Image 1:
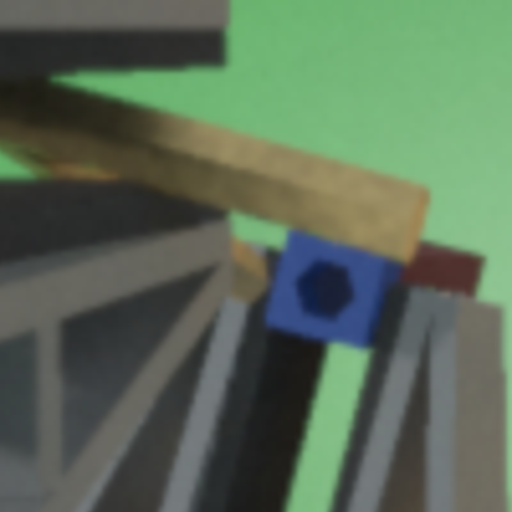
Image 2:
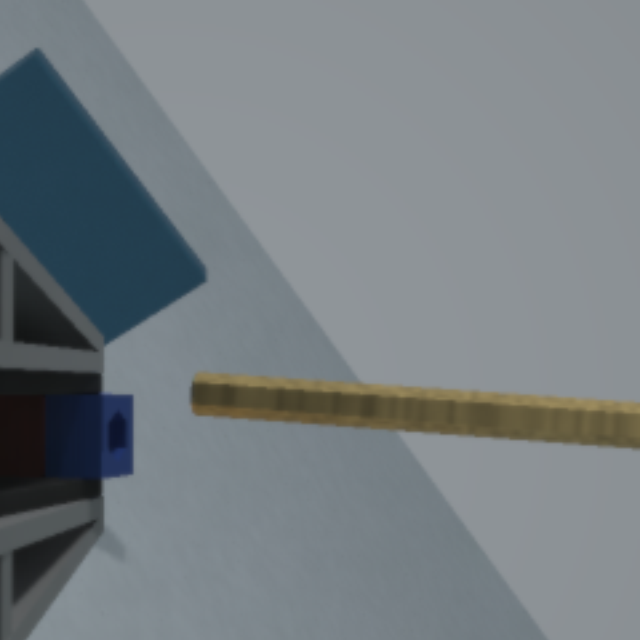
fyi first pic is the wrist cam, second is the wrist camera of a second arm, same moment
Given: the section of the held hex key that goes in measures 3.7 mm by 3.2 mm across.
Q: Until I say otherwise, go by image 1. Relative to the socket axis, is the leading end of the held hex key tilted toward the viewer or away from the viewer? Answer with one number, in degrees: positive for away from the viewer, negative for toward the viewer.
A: 7
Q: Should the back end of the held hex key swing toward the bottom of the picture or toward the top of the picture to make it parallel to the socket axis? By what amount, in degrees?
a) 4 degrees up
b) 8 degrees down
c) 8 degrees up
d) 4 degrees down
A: b
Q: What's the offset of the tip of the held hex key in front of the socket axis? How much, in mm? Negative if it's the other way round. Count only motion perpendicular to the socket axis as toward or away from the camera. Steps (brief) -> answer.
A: Image 1: leading end at (244, 277), socket at (324, 290)
Image 2: leading end at (193, 393), socket at (117, 435)
Let g be the gap along the axis, d the offset away from image 1's camera, and s the offset downward in image 1
s ≈ -1.1 mm
In image 1 it looks 5.3 mm out along the axis: 0.27 g + 0.96 d + 0.01 s = 5.3
In image 2 it looks 6.4 mm out along the axis: 0.91 g - 0.13 d - 0.39 s = 6.4
Solving: g = 7.1 mm, d = 3.5 mm
=> -3.5
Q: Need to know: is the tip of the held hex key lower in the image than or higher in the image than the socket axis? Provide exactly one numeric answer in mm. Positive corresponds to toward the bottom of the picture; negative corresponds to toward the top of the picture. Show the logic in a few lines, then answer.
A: Leading end at (244, 277), socket at (324, 290)
Gap along the axis ≈ 7.1 mm
Pushed straight in, it lands at (275, 276)
Its miss has a component of 15.6 px toward the top of the picture
Scale that way ≈ 14.45 px/mm
Offset = 15.6 / 14.45 = 1.1 mm
=> -1.1
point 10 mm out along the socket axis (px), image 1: (283, 292)
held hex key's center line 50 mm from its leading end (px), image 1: (35, 129)
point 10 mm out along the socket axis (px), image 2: (225, 437)
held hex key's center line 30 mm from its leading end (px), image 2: (558, 419)
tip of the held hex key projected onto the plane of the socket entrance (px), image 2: (118, 393)
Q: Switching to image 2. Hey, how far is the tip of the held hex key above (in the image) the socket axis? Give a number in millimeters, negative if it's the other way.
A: 3.7
